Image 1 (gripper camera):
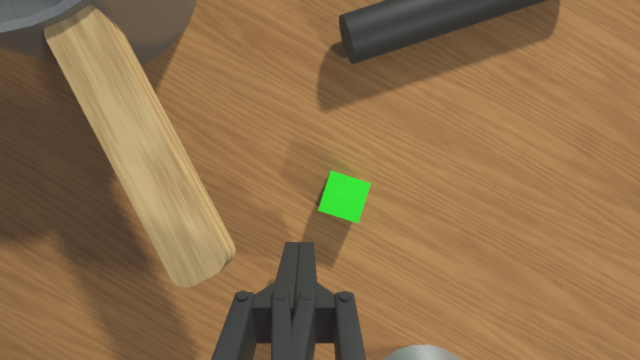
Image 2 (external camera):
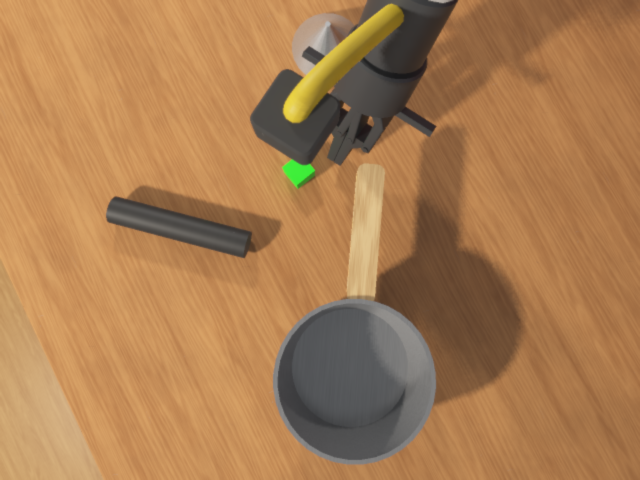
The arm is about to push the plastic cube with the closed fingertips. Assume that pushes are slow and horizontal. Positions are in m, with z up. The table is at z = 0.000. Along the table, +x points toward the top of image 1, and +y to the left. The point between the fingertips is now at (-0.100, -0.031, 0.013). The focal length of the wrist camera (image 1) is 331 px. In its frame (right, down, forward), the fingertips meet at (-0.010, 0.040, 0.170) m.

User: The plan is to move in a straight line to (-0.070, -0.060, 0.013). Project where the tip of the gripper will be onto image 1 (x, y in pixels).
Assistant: (356, 200)

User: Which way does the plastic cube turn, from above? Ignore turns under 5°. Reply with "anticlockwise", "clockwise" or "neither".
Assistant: anticlockwise
